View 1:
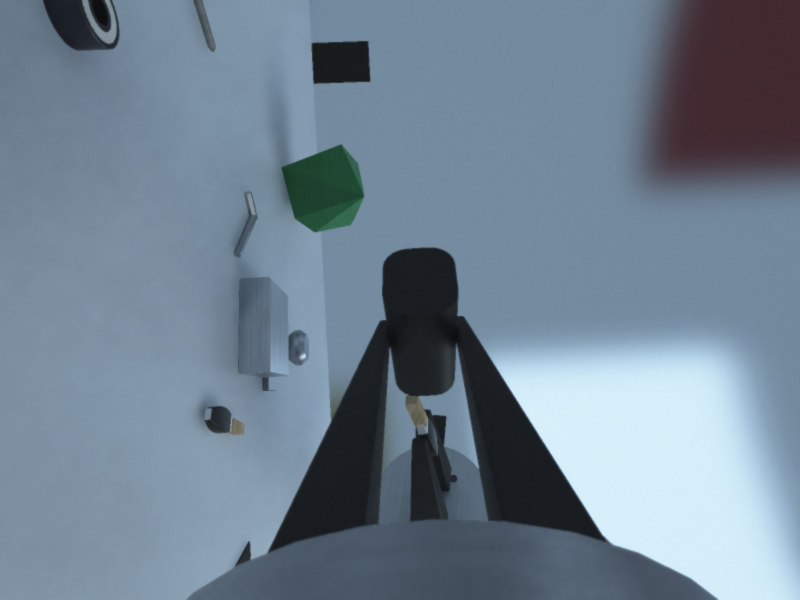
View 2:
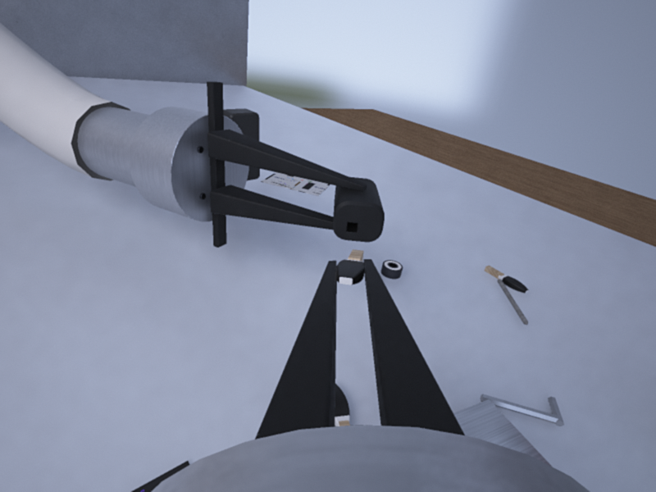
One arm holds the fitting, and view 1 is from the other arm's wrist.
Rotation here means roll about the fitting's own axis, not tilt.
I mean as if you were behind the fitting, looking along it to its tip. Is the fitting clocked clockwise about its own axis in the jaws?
yes
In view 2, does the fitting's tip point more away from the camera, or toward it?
away
